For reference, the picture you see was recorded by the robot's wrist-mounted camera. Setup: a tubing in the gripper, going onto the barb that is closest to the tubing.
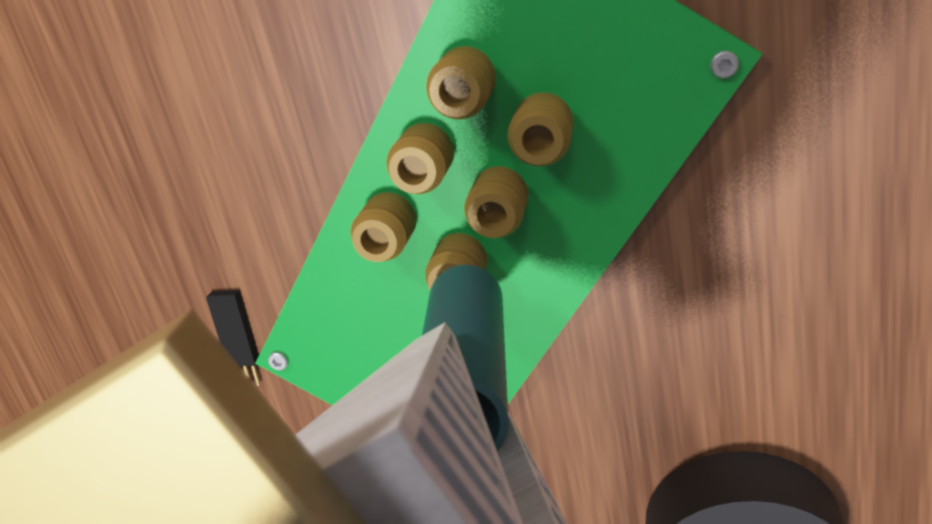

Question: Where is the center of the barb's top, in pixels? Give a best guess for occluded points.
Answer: x=450, y=283
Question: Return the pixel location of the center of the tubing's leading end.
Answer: x=465, y=298
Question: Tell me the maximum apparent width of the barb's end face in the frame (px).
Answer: 45 px
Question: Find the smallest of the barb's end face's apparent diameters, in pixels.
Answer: 39 px
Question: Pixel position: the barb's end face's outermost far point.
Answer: x=443, y=301
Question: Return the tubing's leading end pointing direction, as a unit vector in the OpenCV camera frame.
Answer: [0.03, -0.34, 0.94]
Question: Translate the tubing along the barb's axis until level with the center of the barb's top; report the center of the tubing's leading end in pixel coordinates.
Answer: x=468, y=291
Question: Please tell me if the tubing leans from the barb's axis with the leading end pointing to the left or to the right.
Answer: left
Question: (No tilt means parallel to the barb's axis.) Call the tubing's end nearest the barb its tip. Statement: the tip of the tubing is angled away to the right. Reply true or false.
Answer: false
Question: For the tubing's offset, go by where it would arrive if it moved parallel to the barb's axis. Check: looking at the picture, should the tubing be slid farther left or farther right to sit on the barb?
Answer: Farther left
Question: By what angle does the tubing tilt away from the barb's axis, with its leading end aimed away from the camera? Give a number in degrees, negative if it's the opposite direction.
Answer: 8
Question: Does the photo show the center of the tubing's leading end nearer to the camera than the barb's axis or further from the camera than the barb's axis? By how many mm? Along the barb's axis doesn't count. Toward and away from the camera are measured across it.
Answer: further, 0.1 mm
